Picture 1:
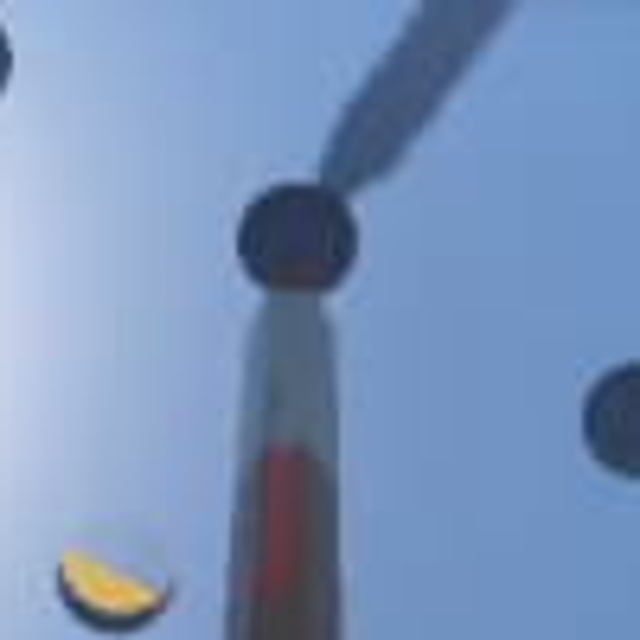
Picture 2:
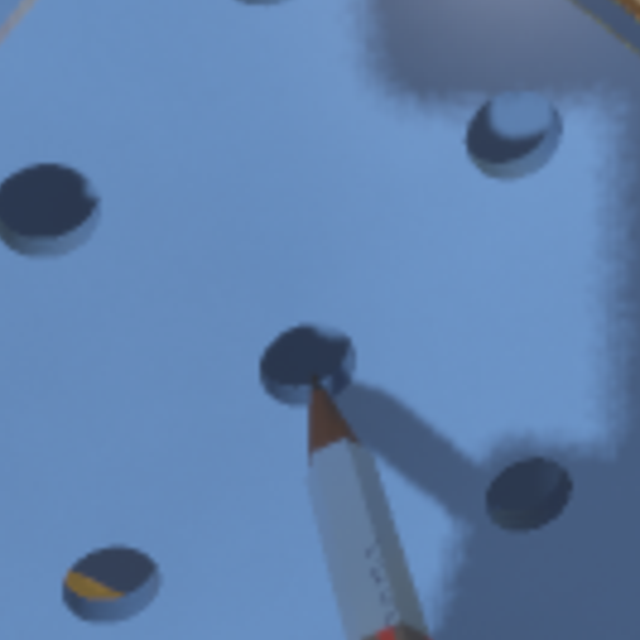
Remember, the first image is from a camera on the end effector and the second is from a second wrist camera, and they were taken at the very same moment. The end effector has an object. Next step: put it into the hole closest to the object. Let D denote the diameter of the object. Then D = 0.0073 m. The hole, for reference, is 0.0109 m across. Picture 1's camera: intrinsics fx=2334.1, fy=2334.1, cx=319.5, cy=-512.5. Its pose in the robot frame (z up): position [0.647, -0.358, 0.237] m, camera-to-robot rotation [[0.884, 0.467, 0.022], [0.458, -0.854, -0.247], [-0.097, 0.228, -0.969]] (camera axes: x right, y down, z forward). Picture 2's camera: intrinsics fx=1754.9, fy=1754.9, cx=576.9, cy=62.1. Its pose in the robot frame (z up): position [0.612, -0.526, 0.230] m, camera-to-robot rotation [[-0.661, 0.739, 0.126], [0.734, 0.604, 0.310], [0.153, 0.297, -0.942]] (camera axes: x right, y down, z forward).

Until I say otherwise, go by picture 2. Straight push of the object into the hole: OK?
Yes. It's lined up and straight, so push it straight in.
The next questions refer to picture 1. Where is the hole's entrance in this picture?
(297, 241)
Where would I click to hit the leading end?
(293, 250)
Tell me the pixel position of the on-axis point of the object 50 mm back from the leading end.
(285, 540)
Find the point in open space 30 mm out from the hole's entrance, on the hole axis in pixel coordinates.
(291, 390)
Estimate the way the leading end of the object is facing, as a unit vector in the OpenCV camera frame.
[0.00, -0.06, 1.00]
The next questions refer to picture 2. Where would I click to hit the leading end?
(313, 375)
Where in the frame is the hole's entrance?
(308, 365)
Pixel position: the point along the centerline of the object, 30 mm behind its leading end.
(364, 555)
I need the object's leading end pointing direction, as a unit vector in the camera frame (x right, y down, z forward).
[-0.29, -0.41, 0.86]
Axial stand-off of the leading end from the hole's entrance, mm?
2.4 mm
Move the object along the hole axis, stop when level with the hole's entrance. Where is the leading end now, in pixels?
(309, 363)
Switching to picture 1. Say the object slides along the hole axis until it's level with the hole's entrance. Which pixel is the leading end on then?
(294, 240)
